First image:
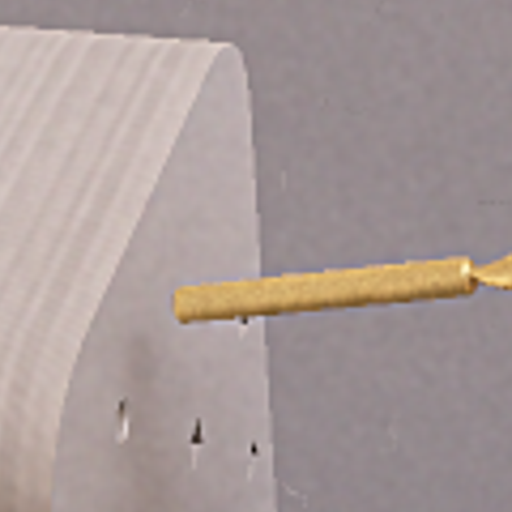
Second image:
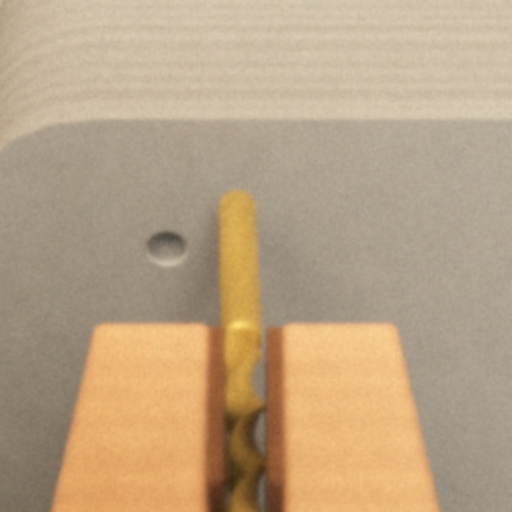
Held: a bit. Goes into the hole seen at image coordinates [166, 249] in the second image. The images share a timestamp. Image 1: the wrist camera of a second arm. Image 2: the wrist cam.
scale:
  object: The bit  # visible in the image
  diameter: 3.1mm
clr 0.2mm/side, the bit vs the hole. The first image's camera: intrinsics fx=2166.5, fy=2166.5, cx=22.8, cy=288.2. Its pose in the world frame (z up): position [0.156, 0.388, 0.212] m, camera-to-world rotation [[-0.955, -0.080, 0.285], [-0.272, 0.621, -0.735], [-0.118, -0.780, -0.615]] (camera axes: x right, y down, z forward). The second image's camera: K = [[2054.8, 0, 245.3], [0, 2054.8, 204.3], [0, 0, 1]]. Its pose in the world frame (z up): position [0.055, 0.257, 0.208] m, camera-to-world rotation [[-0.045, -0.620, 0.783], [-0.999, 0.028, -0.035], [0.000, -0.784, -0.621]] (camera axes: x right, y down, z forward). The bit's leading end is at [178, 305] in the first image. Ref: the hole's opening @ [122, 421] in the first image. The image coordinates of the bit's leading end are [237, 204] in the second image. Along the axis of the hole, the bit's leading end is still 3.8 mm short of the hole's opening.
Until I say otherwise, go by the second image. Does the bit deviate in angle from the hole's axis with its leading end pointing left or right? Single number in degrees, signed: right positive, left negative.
-1
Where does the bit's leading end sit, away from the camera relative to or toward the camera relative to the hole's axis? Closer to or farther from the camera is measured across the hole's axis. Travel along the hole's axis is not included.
toward
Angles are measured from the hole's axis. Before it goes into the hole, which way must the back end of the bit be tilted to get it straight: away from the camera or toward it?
The back end must be tilted 14° away from the camera.
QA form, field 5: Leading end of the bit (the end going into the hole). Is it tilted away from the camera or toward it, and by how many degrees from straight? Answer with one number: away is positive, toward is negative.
14°
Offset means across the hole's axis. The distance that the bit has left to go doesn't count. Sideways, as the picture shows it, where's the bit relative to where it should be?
Too far right
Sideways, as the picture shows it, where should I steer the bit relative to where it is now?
Further left
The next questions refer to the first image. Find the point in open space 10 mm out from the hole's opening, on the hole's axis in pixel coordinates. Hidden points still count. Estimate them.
[237, 436]
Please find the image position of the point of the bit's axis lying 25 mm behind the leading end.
[468, 276]
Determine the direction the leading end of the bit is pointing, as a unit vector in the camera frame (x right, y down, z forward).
[-0.89, 0.10, 0.45]
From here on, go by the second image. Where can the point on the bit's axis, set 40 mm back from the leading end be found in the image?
[245, 441]
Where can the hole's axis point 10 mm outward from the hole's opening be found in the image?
[163, 322]
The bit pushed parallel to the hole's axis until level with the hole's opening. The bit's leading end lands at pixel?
[237, 178]
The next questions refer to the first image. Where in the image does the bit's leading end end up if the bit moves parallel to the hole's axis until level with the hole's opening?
[135, 300]
